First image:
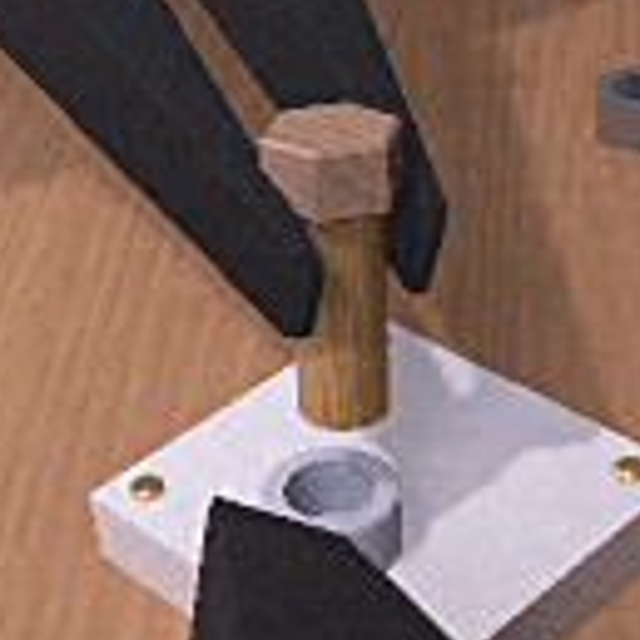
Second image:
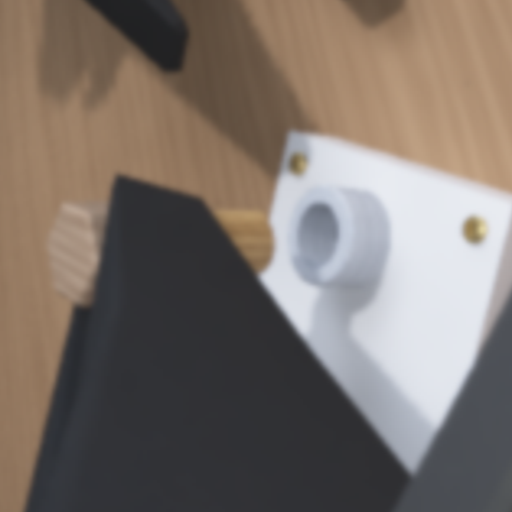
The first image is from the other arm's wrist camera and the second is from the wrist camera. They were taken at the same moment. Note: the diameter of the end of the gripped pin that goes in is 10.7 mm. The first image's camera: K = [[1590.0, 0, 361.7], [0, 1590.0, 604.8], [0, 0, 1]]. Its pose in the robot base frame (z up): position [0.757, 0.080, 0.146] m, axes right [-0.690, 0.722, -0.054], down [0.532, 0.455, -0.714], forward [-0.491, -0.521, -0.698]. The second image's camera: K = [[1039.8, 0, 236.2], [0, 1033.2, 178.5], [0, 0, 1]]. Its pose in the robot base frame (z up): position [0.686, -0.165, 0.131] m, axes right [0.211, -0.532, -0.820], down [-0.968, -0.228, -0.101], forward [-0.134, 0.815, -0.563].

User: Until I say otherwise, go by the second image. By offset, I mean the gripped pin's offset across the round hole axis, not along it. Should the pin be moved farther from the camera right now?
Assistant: No

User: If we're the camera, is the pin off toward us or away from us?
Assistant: away from us

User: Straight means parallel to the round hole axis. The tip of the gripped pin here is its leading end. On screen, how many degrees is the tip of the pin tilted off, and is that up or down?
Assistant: 7°, up

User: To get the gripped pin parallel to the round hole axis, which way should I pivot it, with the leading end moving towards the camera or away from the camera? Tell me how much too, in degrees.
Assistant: 3° towards

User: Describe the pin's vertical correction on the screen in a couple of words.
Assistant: Move it up

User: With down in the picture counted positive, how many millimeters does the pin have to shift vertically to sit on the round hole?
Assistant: -2.1 mm
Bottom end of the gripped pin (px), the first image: (344, 407)
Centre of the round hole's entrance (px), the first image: (329, 489)
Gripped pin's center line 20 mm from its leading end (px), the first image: (336, 249)
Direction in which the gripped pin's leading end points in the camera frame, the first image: [0.03, 0.79, 0.61]
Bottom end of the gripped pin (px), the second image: (254, 242)
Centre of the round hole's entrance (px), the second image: (317, 235)
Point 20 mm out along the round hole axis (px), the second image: (219, 226)
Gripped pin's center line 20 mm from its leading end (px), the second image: (151, 249)
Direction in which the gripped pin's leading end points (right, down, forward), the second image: [0.80, -0.01, 0.60]
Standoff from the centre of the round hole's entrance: 11.6 mm
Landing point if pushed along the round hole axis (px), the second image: (310, 246)
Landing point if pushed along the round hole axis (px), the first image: (349, 483)

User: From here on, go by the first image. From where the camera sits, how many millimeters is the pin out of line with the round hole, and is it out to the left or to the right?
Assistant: 2.6 mm, to the right

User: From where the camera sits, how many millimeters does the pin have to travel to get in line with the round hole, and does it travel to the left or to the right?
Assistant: 2.6 mm, to the left

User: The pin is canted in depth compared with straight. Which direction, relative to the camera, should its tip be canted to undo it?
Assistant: Away from the camera

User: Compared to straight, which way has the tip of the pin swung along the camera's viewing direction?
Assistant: Toward the camera
